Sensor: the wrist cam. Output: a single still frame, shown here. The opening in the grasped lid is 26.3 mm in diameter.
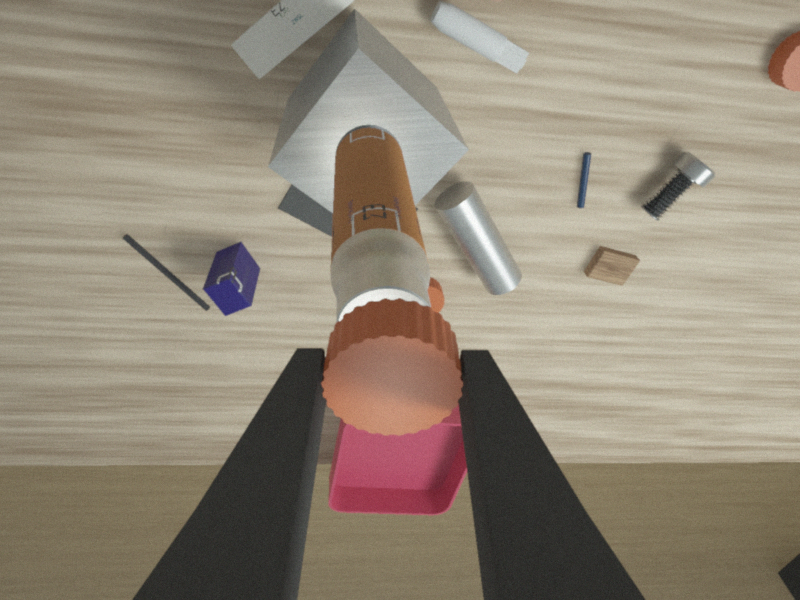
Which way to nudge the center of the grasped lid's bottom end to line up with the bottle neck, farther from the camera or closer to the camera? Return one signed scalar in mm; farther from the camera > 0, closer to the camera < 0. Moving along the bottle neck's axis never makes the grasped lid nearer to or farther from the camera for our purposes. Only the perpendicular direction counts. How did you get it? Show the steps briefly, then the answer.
Leading end at [392, 350], bottle neck at [385, 326]
Gap along the axis ≈ 9.2 mm
Pushed straight on, it lands at [390, 325]
Its miss has a component of 1.0 px closer to the camera
Scale that way ≈ 3.01 px/mm
Offset = 1.0 / 3.01 = 0.3 mm
Answer: 0.3

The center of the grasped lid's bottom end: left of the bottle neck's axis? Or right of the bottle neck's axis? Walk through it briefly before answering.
Leading end at [392, 350], bottle neck at [385, 326]
Gap along the axis ≈ 9.2 mm
Pushed straight on, it lands at [390, 325]
Its miss has a component of 4.9 px right
Scale that way ≈ 3.95 px/mm
Offset = 4.9 / 3.95 = 1.2 mm
Answer: Right

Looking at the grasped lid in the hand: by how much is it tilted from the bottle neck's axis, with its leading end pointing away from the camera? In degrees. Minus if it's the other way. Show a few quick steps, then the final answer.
If it were straight, the grasped lid would be seen about 43° from end-on
It's seen about 42° from end-on
Its back end leans 43 - 42 = 1° closer to the camera, so its leading end points farther from the camera
Answer: 1

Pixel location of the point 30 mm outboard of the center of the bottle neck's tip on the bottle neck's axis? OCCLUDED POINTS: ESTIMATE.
[394, 420]

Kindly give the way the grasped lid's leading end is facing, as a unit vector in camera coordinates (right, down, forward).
[-0.01, -0.59, 0.81]
